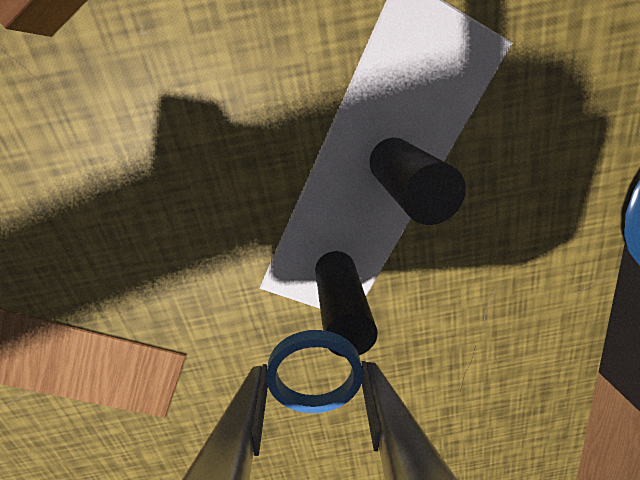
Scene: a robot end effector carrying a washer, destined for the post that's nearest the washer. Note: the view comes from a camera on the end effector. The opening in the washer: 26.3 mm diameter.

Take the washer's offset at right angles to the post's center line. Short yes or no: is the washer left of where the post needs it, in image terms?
Yes

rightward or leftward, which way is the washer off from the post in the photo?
leftward

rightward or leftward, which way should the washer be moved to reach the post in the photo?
rightward

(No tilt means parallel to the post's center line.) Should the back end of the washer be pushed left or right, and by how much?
Right, 2°

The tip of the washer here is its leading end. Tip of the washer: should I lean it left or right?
Left.

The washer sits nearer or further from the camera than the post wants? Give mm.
Further, 4.5 mm.

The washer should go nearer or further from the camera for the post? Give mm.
Nearer, 4.5 mm.

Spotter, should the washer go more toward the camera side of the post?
Yes
